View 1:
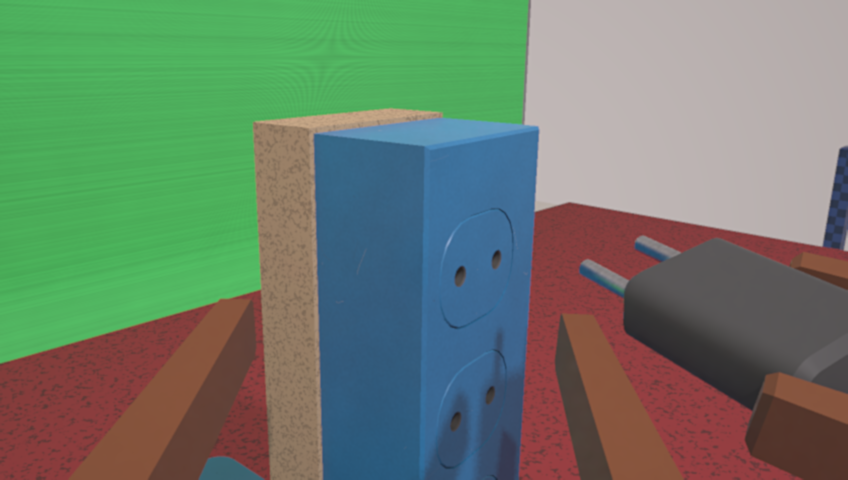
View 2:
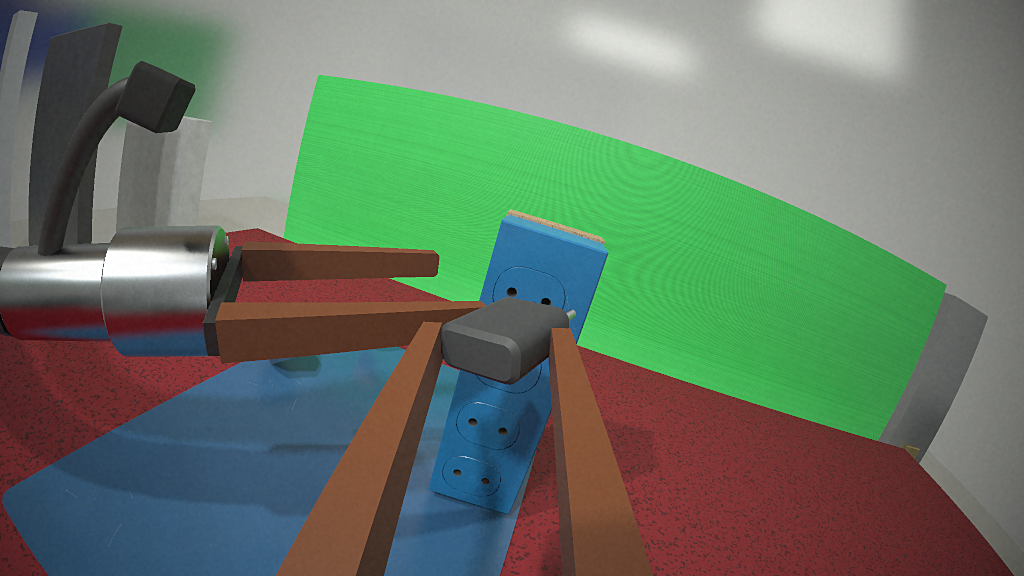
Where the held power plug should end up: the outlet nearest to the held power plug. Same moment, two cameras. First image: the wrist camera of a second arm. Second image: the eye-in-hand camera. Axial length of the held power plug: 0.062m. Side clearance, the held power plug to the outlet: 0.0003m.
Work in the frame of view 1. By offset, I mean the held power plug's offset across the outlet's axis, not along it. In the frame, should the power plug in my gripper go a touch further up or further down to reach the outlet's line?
down
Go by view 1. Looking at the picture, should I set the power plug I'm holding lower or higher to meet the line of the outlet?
lower
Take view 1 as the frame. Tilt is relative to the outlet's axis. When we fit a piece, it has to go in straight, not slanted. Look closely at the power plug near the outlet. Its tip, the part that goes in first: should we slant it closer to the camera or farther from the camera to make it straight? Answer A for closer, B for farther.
A
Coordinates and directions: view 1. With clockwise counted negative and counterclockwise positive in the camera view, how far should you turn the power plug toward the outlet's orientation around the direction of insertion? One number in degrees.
-13°
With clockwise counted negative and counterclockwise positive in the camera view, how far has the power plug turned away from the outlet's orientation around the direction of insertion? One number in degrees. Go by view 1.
+13°
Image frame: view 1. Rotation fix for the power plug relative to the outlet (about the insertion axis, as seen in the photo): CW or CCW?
CW
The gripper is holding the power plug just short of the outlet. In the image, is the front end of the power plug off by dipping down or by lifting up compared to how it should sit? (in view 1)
up
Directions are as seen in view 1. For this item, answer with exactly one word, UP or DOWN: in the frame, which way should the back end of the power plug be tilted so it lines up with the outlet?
UP
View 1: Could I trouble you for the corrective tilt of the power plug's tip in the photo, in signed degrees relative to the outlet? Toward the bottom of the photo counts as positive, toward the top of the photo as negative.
+14°
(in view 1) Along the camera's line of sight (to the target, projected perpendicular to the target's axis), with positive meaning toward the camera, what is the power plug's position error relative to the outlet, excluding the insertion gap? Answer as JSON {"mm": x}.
{"mm": -8.8}
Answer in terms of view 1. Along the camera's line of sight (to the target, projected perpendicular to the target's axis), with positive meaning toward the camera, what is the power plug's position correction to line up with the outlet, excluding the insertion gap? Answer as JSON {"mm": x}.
{"mm": 8.8}
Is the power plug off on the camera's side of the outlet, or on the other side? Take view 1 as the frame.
the other side
